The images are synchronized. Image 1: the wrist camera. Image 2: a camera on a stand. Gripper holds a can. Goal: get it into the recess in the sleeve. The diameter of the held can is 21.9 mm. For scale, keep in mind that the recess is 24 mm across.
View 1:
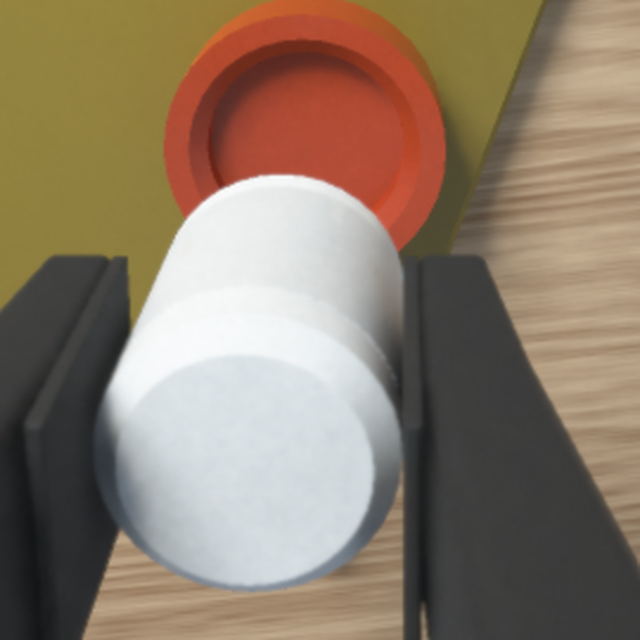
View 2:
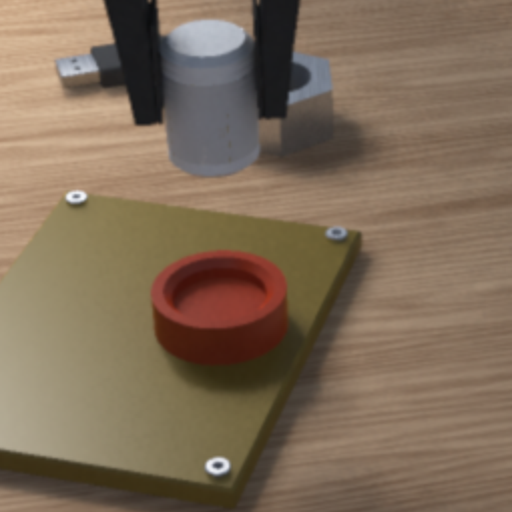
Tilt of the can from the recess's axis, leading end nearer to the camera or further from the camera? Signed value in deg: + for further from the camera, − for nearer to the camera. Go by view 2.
0
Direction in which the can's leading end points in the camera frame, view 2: [0.01, 0.84, 0.54]
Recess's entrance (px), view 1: (304, 152)
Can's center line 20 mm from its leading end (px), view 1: (263, 383)
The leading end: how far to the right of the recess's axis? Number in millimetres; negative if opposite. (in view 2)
1.0
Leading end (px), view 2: (214, 158)
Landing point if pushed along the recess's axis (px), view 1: (312, 153)
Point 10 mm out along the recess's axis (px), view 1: (298, 179)
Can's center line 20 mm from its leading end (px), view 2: (209, 86)
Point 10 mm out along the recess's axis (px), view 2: (216, 255)
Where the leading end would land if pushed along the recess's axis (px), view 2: (222, 288)
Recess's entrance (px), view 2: (218, 288)
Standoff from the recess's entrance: 38.1 mm
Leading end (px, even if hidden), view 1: (286, 279)
